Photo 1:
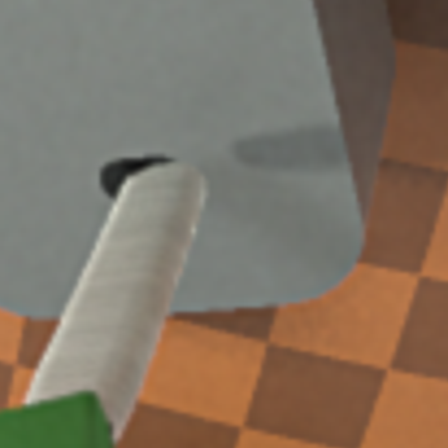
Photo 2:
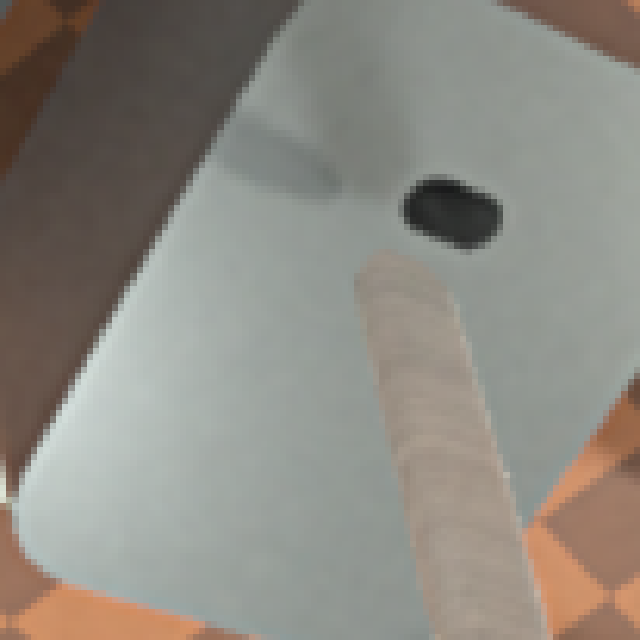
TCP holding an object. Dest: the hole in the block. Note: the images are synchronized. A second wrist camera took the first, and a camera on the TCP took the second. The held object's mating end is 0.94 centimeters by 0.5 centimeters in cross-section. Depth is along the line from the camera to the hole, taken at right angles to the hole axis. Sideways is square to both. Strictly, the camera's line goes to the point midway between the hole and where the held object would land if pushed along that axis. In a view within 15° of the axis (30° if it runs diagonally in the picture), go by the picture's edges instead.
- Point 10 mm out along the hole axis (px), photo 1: (121, 225)
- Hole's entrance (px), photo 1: (142, 179)
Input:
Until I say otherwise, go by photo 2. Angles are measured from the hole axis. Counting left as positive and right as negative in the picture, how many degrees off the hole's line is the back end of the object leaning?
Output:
7°
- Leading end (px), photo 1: (170, 175)
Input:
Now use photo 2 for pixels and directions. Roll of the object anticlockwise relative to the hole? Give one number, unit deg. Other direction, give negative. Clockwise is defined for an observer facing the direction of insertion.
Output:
+2
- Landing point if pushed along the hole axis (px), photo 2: (375, 228)
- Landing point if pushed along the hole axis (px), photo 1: (184, 144)
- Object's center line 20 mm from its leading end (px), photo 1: (138, 259)
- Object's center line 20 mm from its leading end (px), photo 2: (432, 406)
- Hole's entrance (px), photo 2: (453, 213)
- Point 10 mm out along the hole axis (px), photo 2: (486, 269)
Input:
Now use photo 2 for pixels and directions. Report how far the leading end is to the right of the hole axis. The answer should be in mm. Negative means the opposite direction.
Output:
-6.9
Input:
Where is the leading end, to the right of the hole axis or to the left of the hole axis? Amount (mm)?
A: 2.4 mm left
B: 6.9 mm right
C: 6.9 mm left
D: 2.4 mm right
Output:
C
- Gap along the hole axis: 7.0 mm
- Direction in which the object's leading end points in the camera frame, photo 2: [-0.14, -0.63, 0.77]
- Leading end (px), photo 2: (396, 268)
